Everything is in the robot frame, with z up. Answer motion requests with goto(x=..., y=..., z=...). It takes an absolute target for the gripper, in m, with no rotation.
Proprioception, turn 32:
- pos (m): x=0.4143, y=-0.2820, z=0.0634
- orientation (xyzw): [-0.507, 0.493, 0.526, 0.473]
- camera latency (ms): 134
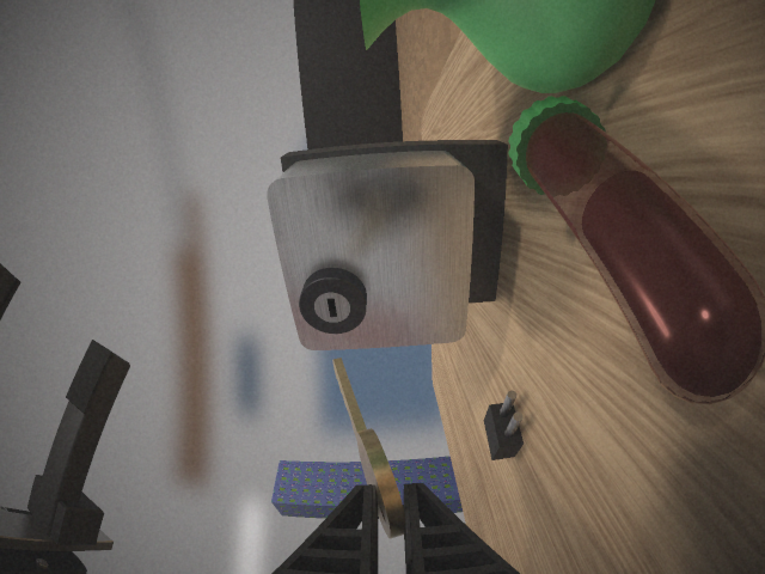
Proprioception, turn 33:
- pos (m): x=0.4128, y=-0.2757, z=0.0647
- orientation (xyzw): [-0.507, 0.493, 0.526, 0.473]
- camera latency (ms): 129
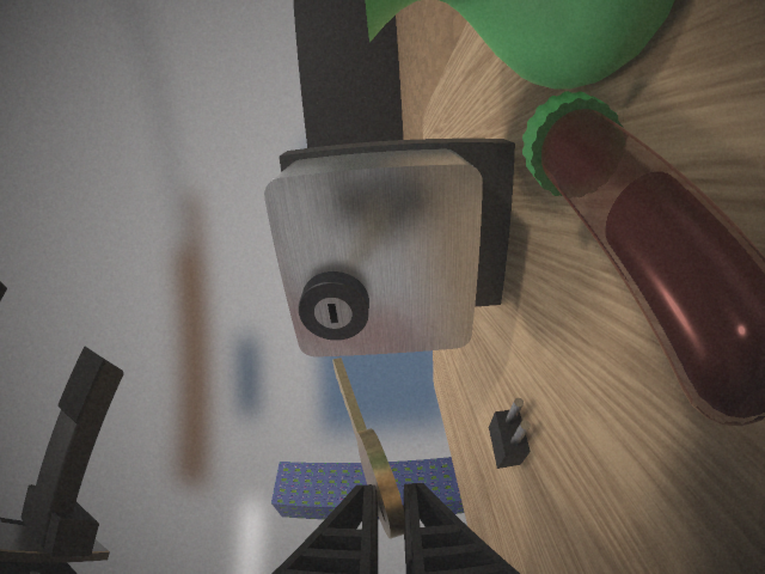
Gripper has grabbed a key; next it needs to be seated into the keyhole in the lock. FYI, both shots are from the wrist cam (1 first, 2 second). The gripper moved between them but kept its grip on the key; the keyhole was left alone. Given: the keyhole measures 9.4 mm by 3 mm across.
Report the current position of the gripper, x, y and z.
x=0.4128, y=-0.2757, z=0.0647
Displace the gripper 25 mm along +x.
goto(x=0.4378, y=-0.2757, z=0.0647)
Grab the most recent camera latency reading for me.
129 ms
